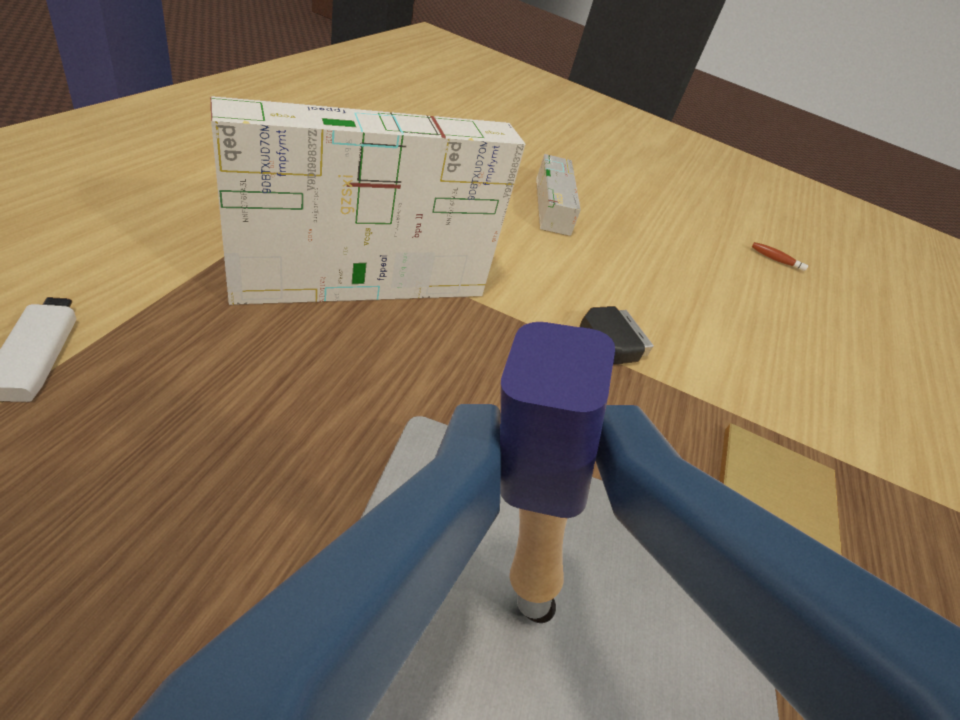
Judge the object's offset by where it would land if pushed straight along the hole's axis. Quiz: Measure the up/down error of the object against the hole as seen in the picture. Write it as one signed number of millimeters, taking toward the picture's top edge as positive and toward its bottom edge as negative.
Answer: -1 mm
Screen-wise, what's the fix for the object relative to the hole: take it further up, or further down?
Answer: Take it further up on the screen.
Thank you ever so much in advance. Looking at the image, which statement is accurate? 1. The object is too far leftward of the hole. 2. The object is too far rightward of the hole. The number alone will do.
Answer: 1
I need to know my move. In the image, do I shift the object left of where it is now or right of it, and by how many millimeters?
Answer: Right of it, 2 mm
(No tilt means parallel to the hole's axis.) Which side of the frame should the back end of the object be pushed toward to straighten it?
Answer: Right
